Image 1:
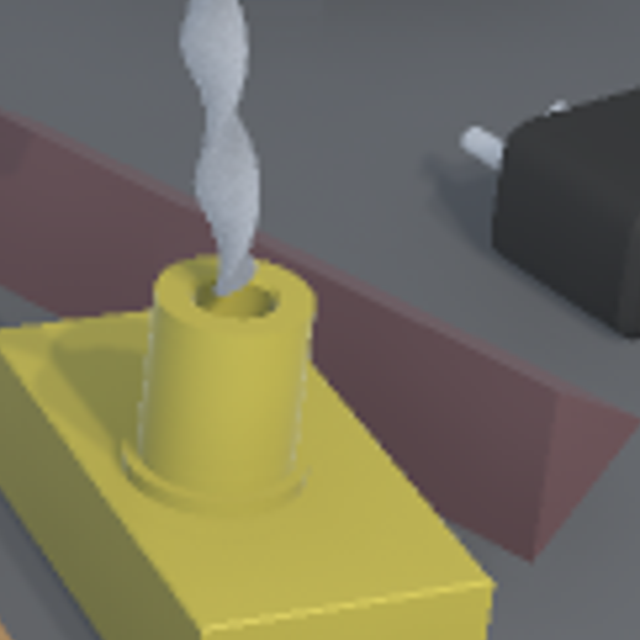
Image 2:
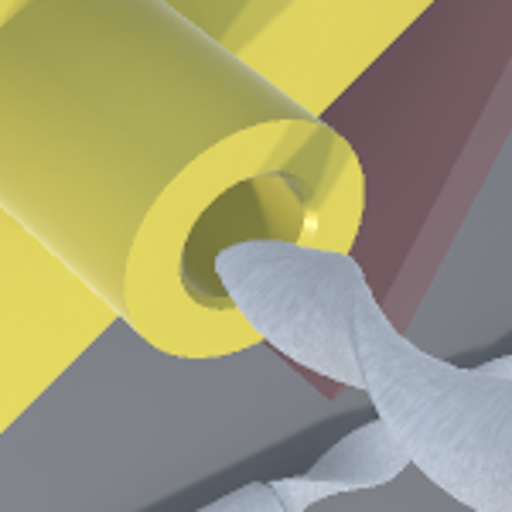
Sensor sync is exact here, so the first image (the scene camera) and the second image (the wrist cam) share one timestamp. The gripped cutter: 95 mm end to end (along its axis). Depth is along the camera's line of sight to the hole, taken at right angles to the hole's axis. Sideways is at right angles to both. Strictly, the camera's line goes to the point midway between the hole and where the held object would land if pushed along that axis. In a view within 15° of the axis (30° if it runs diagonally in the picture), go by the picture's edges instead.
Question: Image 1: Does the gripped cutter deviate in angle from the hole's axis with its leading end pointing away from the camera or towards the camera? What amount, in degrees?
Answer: Away, 4.8 degrees

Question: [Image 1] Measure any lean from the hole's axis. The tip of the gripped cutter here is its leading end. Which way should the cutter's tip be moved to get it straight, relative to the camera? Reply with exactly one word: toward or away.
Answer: toward

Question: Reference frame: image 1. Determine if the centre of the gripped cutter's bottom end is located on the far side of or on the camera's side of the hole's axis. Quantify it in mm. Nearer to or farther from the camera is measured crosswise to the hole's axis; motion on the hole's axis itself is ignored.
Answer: Camera's side, 0.8 mm

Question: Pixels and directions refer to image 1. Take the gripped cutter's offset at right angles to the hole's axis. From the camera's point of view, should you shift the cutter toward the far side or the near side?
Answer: The far side

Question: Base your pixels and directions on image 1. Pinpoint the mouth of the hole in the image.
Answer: (235, 295)

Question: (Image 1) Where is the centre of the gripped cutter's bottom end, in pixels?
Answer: (235, 279)

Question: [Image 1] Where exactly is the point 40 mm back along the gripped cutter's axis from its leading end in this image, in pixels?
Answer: (212, 23)

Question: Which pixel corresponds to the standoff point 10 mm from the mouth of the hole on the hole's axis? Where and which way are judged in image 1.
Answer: (242, 230)

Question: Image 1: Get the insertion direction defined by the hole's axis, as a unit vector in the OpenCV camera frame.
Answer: [-0.13, 0.92, 0.37]

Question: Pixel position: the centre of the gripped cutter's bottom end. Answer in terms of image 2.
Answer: (264, 262)

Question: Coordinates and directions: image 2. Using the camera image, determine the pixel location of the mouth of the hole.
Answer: (251, 241)

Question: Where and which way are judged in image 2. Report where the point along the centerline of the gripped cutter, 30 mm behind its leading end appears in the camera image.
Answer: (487, 439)

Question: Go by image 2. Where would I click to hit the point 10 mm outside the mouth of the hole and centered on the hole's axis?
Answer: (328, 306)

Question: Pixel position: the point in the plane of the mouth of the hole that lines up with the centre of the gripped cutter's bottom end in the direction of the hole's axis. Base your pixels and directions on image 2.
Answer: (242, 244)

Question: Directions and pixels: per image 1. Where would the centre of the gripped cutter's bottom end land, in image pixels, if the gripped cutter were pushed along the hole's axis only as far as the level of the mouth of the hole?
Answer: (233, 297)
